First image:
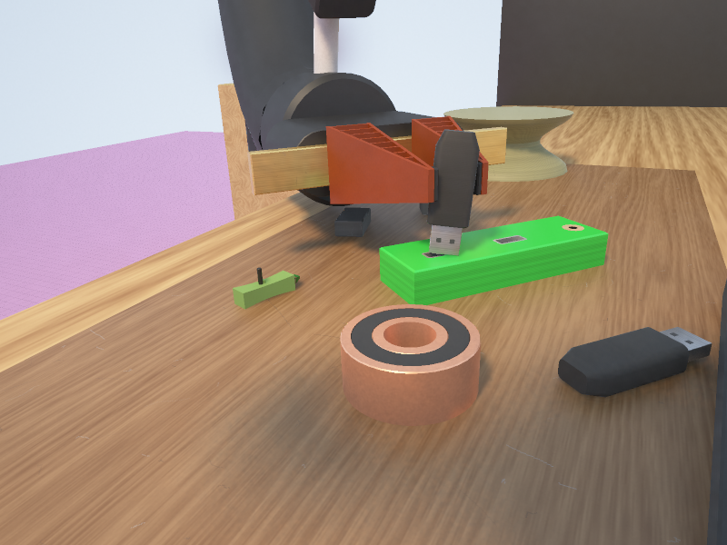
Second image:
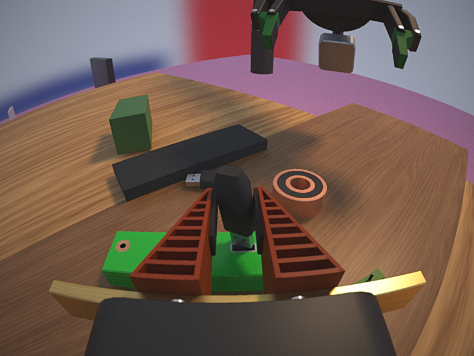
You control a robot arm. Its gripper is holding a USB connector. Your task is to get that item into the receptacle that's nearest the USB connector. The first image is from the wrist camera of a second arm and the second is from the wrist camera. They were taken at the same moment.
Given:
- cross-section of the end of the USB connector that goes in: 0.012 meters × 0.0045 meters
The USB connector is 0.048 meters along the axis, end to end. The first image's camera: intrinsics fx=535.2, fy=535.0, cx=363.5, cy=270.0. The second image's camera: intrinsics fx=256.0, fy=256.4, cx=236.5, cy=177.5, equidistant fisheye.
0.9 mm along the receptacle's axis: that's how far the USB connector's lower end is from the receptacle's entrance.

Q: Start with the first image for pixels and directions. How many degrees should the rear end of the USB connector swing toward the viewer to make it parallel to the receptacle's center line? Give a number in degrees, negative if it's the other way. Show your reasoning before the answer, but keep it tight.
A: Leading end at (443, 253)
30 mm back along its center line: (453, 178)
If it were straight, that would be at (445, 179)
The difference has a component of 1.3 px away from the viewer
At about 0.57 px/mm, that's 1.3 / 0.57 = 2.3 mm
Its rear end leans asin(2.3 / 30) = 4° that way, so its leading end points toward the viewer
So: +4

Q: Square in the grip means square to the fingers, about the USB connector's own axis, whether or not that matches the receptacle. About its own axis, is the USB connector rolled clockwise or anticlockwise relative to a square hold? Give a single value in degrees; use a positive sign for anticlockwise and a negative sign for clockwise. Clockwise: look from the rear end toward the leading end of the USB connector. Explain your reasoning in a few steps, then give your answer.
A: Across its leading end, its midline runs from (428, 251) to (458, 254)
Square in the fingers, that would run from (430, 253) to (456, 252)
So it's rolled about 31° clockwise
So: -31

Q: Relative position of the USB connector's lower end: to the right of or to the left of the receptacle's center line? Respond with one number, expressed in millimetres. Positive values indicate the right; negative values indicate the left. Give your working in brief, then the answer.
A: Leading end at (443, 253), receptacle at (439, 253)
Gap along the axis ≈ 0.9 mm
Pushed straight in, it lands at (443, 255)
Its miss has a component of 3.8 px to the right
Scale that way ≈ 2.49 px/mm
Offset = 3.8 / 2.49 = 1.5 mm
So: +1.5

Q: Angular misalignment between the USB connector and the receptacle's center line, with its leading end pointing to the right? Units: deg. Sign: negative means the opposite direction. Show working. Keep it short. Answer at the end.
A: Leading end at (443, 253)
30 mm back along its center line: (453, 178)
If it were straight, that would be at (445, 179)
The difference has a component of 8.1 px to the right
At about 2.64 px/mm, that's 8.1 / 2.64 = 3.1 mm
Its rear end leans asin(3.1 / 30) = 6° that way, so its leading end points to the left
So: -6

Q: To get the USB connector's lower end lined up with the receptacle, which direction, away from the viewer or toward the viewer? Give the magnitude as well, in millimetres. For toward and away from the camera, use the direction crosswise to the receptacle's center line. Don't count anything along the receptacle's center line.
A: Away, 2.3 mm

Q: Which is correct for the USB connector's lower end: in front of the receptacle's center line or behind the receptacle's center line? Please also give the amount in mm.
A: In front, 2.3 mm

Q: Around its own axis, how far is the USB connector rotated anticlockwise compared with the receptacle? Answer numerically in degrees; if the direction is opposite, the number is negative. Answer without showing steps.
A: -31

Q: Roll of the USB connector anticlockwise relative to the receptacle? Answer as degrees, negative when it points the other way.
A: -31
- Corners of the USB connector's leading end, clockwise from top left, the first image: (428, 249), (458, 253), (458, 256), (428, 252)
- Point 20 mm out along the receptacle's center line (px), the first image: (440, 205)
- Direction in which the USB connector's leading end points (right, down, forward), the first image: [-0.08, 0.94, 0.32]
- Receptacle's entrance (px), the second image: (243, 247)
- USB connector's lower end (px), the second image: (243, 242)
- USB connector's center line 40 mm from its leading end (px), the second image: (232, 185)
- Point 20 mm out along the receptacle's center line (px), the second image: (243, 221)
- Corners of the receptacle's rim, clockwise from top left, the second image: (232, 244), (254, 243), (255, 250), (232, 251)
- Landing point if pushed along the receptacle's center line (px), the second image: (243, 243)
